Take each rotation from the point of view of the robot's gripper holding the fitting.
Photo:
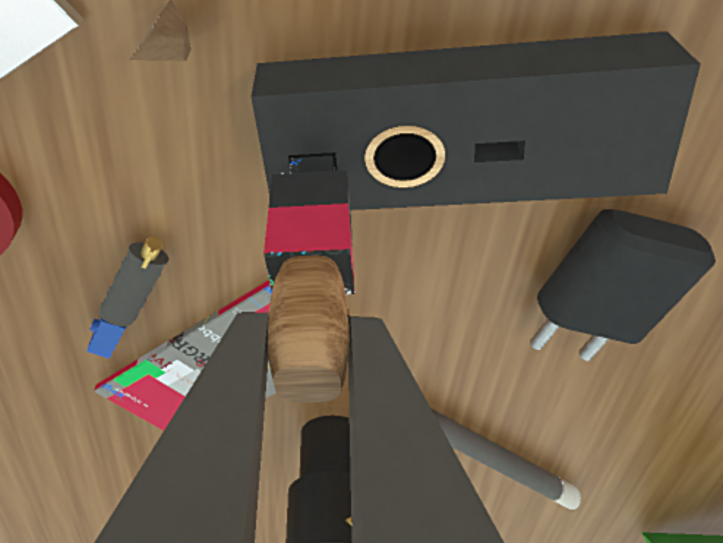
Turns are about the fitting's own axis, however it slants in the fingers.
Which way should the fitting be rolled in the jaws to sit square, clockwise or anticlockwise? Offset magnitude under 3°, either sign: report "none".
clockwise
